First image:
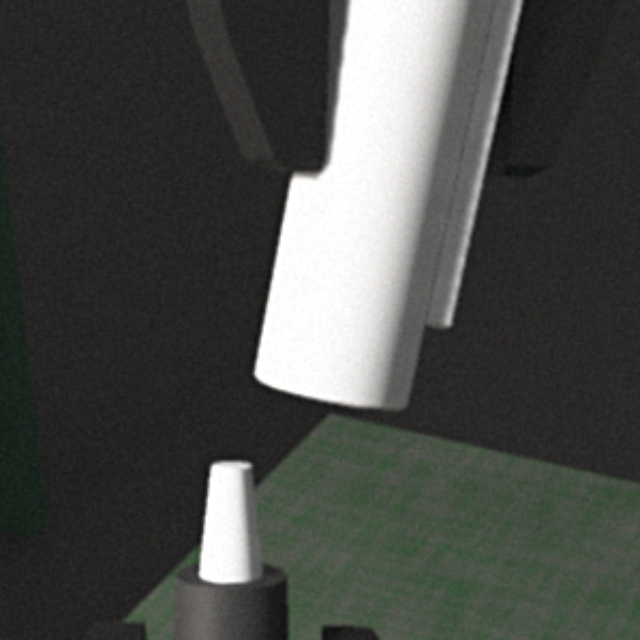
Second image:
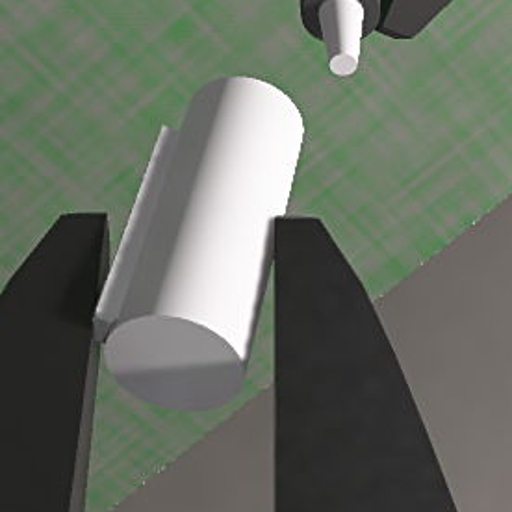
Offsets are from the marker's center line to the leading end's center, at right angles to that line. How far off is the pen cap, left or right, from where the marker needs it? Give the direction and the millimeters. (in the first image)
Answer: 10 mm right
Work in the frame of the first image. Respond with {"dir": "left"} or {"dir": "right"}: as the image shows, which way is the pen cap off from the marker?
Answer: {"dir": "right"}
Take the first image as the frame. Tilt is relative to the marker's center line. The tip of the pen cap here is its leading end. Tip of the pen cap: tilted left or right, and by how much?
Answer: Left by 10.3°
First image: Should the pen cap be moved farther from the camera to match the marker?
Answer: No
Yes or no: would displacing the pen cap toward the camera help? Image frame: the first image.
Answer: Yes
